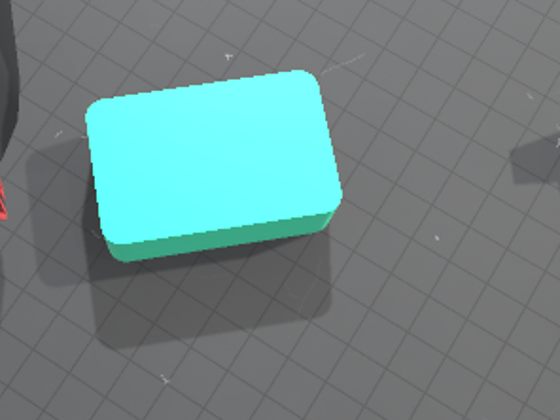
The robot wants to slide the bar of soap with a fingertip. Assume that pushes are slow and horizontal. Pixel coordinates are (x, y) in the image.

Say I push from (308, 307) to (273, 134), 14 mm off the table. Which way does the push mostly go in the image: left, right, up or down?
up

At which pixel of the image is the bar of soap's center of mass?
(211, 167)

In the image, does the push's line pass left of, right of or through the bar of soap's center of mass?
Right of it

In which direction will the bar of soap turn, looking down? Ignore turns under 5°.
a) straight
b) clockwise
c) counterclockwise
c
